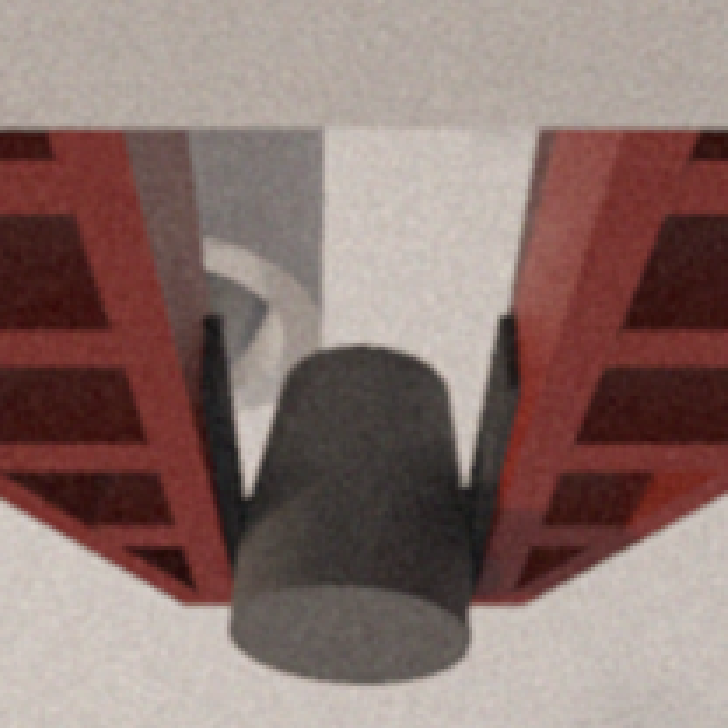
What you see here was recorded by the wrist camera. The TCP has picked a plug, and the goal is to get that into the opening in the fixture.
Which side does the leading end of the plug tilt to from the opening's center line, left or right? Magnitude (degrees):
Right, 4°
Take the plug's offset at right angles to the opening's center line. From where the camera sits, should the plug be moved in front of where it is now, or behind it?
behind
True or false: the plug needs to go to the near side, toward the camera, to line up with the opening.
False
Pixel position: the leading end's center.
(366, 396)
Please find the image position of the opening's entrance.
(177, 335)
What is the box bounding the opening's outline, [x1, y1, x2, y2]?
[69, 263, 283, 397]
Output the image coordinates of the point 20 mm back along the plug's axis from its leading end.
(350, 611)
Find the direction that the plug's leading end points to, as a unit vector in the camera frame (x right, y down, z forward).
[0.07, -0.91, 0.40]
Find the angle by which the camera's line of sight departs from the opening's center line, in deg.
53°
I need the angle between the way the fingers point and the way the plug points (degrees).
90°
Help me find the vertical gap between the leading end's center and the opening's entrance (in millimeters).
6.7 mm
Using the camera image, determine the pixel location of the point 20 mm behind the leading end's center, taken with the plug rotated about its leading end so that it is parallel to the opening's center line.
(368, 612)
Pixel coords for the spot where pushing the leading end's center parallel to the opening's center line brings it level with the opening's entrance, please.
(365, 331)
